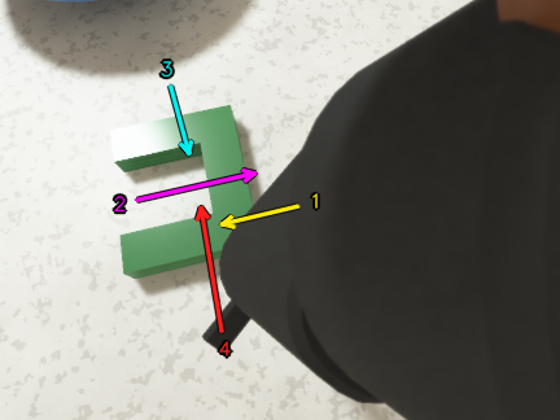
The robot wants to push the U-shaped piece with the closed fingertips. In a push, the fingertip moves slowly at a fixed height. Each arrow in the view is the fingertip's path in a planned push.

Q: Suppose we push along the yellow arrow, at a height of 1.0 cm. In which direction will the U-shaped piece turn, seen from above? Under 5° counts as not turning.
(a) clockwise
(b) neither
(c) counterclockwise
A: a
